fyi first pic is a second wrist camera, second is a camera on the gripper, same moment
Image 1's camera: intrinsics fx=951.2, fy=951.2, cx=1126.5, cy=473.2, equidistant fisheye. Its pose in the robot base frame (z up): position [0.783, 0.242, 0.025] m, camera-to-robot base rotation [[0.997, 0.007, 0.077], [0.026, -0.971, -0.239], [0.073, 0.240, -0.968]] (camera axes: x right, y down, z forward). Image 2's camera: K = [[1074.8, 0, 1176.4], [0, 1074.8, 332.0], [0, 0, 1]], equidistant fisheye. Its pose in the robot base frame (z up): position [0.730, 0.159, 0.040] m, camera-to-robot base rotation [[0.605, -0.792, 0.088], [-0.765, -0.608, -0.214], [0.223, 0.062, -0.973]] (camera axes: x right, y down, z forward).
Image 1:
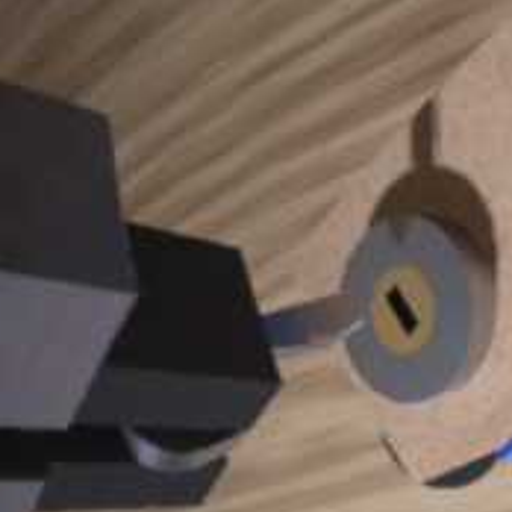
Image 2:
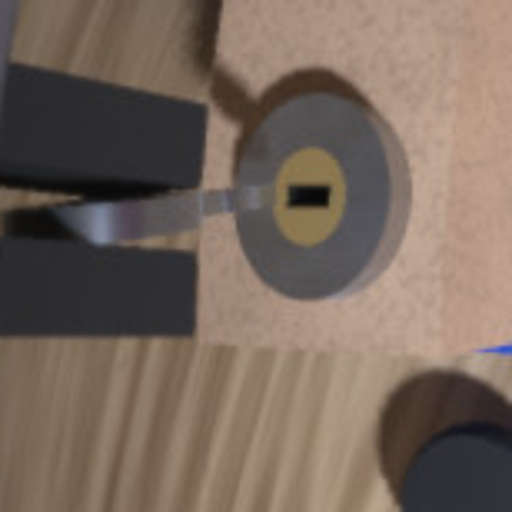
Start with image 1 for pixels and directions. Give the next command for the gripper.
Swing the grasped key's rear end 5° toward the top of the picture and 5° toward the viewer, pivoting on its leading end. Move the grasped key 0.0005 m toward the viewer. Then slide it straight in.
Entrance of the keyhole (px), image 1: (401, 310)
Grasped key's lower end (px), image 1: (361, 314)
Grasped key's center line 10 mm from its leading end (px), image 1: (314, 329)
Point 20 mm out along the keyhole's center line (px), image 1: (317, 324)
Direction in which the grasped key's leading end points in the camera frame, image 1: [0.00, -0.32, 0.95]
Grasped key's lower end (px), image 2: (269, 195)
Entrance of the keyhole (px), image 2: (308, 196)
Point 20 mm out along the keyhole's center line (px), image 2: (227, 188)
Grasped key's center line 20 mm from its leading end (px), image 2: (183, 206)
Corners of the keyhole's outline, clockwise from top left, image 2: (288, 184), (330, 185), (329, 208), (286, 207)
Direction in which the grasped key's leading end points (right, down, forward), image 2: [-0.24, -0.17, 0.96]
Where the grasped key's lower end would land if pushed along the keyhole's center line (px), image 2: (305, 198)
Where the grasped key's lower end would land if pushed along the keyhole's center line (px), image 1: (399, 308)
